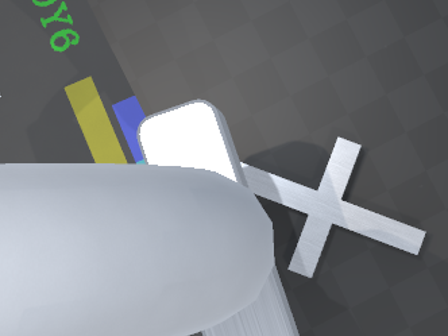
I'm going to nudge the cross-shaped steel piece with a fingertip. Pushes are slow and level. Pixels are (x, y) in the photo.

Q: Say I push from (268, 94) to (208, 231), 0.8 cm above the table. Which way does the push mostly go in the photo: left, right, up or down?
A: down

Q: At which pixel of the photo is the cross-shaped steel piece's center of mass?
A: (325, 207)

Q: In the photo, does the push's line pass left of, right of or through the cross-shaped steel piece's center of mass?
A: Left of it

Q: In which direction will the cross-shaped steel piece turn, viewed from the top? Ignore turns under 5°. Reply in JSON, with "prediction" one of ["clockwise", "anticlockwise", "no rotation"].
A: {"prediction": "anticlockwise"}
